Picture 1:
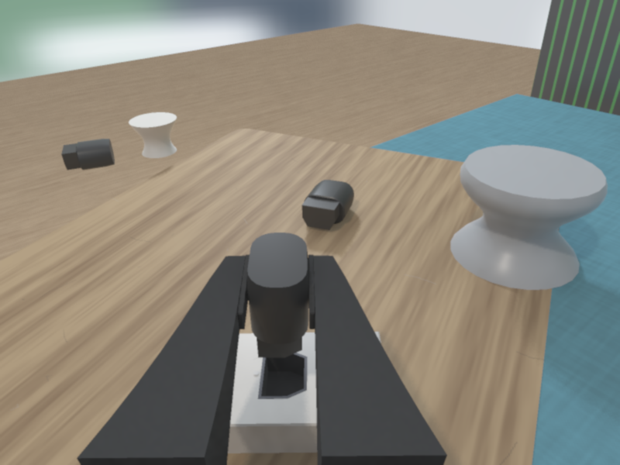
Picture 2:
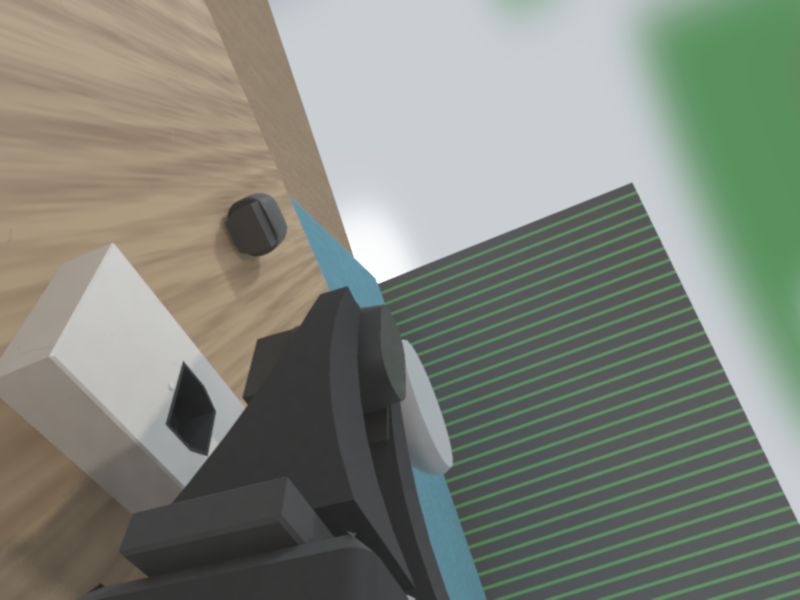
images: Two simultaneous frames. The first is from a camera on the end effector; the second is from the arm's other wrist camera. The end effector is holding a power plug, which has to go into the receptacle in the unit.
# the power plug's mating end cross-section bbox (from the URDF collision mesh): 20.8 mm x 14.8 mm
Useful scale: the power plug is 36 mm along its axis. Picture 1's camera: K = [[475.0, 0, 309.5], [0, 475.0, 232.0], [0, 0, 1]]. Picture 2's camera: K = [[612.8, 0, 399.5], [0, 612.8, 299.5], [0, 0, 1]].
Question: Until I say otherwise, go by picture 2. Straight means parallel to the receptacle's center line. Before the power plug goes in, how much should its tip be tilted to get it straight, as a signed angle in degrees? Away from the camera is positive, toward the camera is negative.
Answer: -4°

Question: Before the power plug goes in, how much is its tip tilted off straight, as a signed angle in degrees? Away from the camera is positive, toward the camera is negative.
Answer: +4°

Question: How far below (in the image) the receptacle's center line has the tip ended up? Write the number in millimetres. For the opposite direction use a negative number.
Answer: 0

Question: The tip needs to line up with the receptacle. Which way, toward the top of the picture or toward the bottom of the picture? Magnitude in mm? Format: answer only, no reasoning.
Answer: 0 mm

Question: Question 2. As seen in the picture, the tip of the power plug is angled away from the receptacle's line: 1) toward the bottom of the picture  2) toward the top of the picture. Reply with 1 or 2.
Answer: 2

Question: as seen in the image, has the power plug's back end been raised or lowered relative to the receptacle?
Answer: it's been lowered.

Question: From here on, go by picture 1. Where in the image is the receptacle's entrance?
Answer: (283, 373)

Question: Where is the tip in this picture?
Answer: (281, 334)

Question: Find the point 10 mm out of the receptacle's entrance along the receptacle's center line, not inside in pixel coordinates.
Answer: (282, 354)

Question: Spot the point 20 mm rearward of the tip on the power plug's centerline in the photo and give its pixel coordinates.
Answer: (279, 294)

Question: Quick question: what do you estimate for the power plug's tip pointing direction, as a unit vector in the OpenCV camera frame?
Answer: [-0.01, 0.79, 0.62]

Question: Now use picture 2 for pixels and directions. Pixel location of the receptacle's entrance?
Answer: (193, 412)

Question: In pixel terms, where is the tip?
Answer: (263, 386)

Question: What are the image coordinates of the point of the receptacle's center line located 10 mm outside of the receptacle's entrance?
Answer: (228, 399)

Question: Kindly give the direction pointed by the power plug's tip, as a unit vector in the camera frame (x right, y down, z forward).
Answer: [-0.94, 0.27, 0.20]

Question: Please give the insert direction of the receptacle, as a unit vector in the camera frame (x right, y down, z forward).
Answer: [-0.92, 0.36, 0.13]

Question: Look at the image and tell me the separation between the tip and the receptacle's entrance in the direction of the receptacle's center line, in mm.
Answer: 20

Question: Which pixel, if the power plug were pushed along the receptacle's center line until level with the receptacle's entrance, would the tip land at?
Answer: (194, 413)

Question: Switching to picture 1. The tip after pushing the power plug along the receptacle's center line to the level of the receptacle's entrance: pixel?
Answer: (284, 373)

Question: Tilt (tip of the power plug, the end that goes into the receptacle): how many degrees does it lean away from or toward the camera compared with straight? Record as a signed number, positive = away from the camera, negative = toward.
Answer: 6°

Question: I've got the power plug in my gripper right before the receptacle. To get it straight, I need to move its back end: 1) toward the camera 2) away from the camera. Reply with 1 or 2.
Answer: 2
